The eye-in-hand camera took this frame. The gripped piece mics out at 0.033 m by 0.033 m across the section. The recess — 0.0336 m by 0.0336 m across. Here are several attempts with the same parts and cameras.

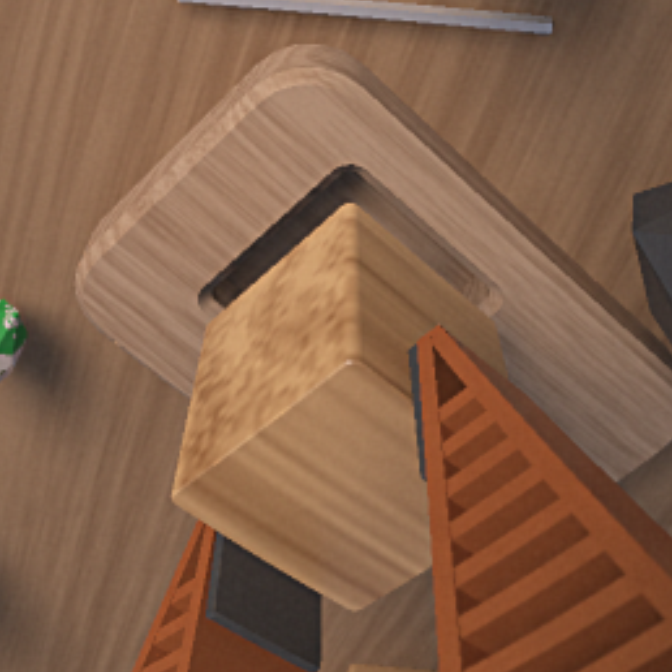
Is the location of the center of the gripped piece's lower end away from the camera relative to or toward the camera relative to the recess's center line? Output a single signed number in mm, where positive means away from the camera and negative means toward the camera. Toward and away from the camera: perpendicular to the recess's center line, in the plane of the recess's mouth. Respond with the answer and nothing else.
0.0
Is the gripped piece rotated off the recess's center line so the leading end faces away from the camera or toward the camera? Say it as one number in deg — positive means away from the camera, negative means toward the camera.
0
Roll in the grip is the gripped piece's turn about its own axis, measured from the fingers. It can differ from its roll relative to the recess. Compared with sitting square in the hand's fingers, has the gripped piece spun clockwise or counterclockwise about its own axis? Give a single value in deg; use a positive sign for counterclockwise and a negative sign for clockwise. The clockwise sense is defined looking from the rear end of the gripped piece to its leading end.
0
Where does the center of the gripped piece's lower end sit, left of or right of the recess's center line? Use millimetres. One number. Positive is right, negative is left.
0.0
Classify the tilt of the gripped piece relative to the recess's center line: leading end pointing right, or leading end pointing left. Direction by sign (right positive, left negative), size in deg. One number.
0
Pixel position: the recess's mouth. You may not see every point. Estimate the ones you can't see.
(350, 302)
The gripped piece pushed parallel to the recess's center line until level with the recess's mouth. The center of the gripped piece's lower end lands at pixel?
(350, 302)

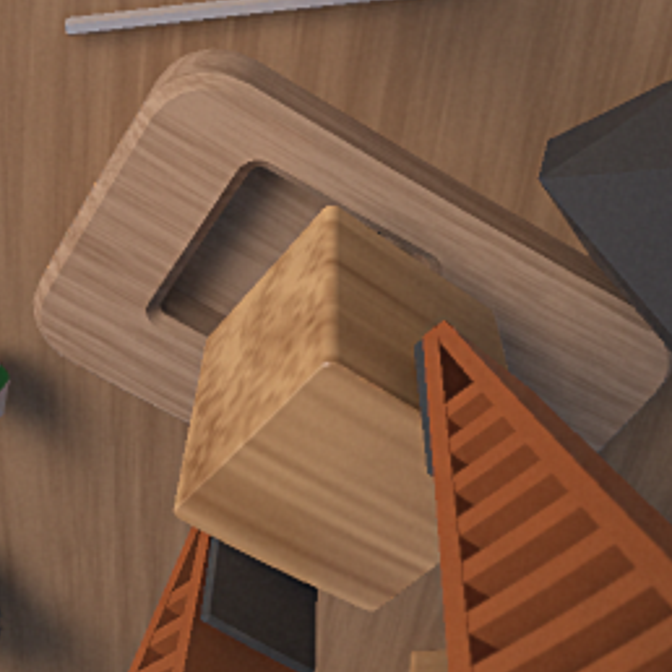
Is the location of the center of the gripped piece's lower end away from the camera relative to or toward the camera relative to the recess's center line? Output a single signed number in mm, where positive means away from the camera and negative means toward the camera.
0.3
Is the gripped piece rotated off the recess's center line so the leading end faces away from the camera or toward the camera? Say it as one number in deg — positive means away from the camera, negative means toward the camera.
0
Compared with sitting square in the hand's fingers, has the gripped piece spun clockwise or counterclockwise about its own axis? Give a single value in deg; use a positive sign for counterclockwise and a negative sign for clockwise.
6
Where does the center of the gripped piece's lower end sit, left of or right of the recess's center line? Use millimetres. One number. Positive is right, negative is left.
9.5
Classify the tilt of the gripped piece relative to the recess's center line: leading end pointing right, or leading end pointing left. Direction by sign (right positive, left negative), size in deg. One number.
0
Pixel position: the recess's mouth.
(291, 294)
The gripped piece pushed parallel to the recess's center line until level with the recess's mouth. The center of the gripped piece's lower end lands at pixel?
(348, 298)

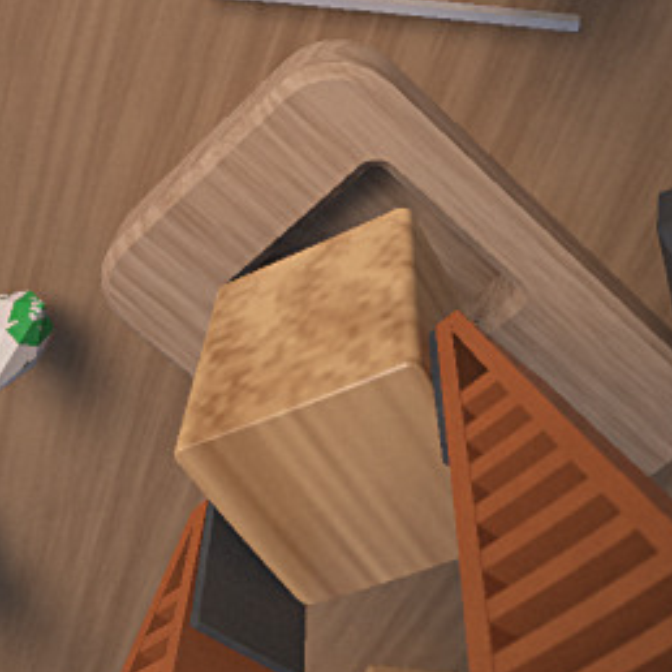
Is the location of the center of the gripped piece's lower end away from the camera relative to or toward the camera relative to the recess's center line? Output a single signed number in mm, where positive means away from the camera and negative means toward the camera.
0.4
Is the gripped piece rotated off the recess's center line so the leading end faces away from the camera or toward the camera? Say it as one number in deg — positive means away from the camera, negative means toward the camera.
0
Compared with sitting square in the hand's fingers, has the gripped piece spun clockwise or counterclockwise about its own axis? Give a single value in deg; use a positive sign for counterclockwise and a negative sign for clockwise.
-17
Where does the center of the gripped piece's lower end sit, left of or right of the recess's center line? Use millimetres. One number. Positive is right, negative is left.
-2.5
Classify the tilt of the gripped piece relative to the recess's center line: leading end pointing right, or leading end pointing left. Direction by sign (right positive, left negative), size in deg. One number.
0
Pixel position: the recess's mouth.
(375, 297)
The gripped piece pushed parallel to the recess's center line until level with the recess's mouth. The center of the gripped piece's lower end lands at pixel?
(360, 299)

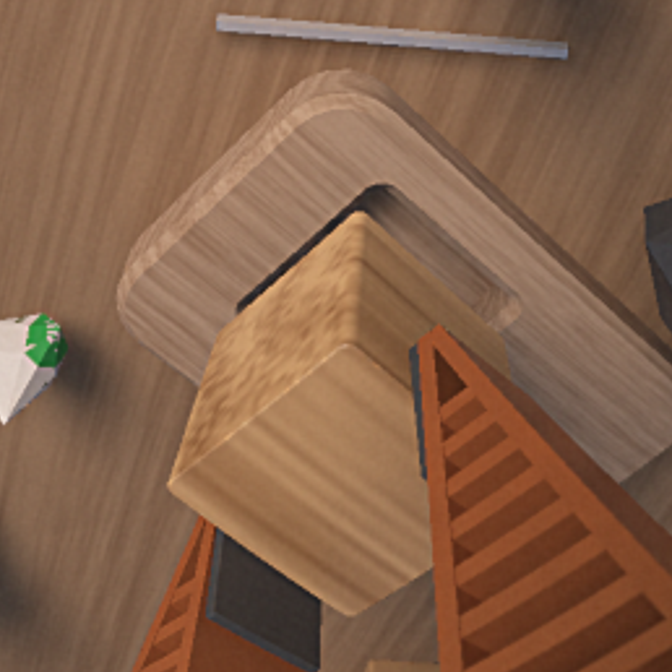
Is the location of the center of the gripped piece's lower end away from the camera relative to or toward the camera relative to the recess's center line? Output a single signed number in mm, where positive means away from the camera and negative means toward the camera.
-4.7
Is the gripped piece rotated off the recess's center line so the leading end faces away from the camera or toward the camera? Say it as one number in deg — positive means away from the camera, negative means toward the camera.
5
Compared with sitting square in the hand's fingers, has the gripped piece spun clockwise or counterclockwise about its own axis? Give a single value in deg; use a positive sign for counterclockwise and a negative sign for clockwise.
0
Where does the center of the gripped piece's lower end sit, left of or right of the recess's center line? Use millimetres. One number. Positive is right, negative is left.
-3.7
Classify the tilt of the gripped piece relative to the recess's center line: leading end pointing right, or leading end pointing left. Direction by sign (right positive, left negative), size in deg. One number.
4
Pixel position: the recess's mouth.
(380, 311)
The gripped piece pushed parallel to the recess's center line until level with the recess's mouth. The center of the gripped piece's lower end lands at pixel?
(356, 290)
